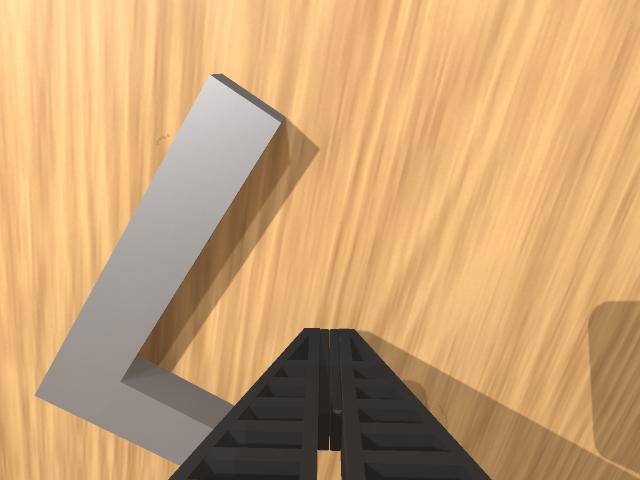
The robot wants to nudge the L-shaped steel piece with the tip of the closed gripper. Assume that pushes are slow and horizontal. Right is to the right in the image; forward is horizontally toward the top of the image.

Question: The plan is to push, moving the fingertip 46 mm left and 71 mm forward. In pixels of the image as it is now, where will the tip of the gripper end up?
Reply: (125, 76)

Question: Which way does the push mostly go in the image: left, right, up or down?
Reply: up

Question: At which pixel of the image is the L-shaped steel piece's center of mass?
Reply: (162, 317)

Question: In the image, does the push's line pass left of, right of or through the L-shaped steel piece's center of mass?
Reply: Right of it

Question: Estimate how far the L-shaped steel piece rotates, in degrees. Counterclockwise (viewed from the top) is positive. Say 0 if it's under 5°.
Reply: 31
